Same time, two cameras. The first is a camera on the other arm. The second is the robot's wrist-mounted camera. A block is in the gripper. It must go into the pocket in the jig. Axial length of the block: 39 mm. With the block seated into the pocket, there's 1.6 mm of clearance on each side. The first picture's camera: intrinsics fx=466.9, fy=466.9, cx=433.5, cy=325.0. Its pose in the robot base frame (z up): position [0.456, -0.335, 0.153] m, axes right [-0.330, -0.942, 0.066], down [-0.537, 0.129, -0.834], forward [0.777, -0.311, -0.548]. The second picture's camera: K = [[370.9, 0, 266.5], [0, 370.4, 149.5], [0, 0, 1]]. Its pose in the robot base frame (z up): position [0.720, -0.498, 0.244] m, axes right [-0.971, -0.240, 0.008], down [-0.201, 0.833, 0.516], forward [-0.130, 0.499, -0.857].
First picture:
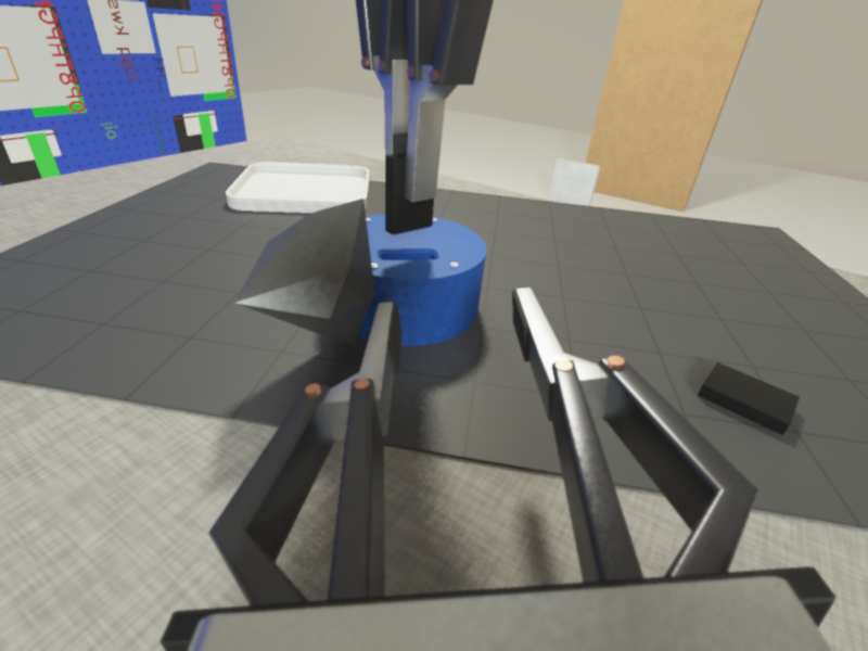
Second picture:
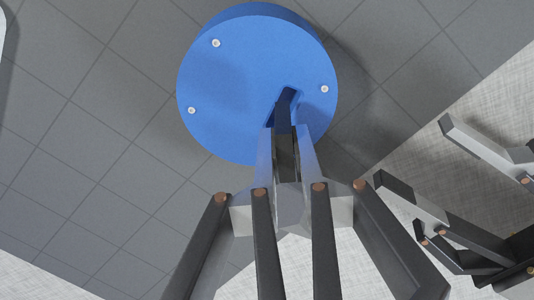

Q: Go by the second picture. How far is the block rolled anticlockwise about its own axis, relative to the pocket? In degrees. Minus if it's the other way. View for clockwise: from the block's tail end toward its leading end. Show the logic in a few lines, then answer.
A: Across its leading end, its midline runs from (276, 124) to (291, 122)
Matched to the pocket, that would run from (277, 120) to (290, 126)
So it's rolled about 30° anticlockwise
=> 30
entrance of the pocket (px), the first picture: (408, 254)
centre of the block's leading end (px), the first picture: (409, 228)
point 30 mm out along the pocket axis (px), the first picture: (410, 202)
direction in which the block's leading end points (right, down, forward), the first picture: [-0.06, 0.85, 0.52]
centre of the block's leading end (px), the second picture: (284, 123)
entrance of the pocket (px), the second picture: (282, 111)
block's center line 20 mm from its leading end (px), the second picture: (284, 140)
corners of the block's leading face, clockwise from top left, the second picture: (274, 101), (289, 100), (293, 143), (279, 144)
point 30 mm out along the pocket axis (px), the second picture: (285, 135)
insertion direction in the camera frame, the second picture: [-0.01, -0.52, 0.86]
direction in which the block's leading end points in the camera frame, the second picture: [0.02, -0.51, 0.86]
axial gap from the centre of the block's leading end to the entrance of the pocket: 15.4 mm
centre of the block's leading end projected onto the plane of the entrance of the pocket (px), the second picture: (282, 111)
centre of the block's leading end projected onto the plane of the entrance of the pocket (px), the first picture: (408, 254)
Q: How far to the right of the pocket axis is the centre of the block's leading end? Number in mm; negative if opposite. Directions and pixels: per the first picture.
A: 0.0
